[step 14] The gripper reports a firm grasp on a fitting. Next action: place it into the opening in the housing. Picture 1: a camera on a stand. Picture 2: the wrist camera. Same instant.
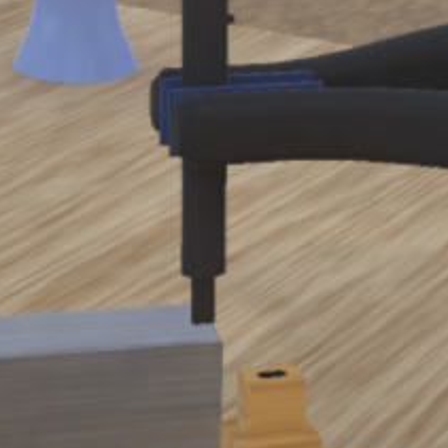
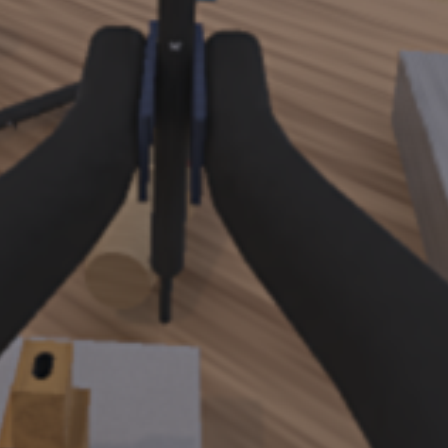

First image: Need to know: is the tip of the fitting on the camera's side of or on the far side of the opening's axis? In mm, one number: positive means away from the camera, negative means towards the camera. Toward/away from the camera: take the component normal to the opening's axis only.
11.8
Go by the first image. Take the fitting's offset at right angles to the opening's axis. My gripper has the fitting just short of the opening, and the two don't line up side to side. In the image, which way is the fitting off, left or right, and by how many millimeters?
Left, 9.9 mm
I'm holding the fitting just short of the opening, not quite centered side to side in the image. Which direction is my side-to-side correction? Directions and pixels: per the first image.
Rightward.
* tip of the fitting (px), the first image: (203, 322)
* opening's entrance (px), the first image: (272, 374)
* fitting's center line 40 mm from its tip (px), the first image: (204, 60)
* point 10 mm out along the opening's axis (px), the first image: (273, 309)
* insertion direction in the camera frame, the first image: [-0.08, 0.93, 0.37]
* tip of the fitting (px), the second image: (164, 314)
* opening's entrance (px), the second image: (43, 365)
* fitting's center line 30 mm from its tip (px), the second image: (173, 96)
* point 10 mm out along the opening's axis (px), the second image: (42, 295)
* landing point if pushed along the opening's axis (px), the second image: (164, 334)
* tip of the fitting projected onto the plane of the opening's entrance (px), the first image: (202, 341)
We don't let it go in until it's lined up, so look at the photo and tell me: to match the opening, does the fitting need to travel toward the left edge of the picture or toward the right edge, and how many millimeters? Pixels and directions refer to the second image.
Toward the left edge, 14.6 mm
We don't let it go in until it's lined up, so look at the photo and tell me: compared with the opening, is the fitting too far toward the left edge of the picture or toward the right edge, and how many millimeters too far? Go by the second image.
Toward the right edge, 14.6 mm
